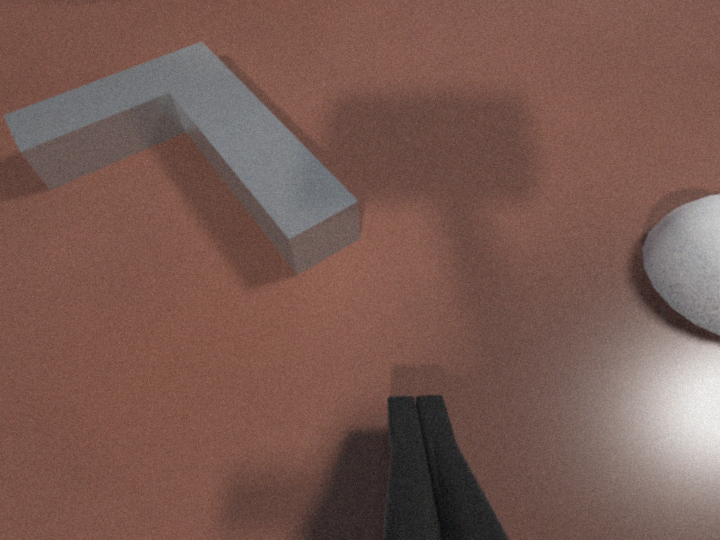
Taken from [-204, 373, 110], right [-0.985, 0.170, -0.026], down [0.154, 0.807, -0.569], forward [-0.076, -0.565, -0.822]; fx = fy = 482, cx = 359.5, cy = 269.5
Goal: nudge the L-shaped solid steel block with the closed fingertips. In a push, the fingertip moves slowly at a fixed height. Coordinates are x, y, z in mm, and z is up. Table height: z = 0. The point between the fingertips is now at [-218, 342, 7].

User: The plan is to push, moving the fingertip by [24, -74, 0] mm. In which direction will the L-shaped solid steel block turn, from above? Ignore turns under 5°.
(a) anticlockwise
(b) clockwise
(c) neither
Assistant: a
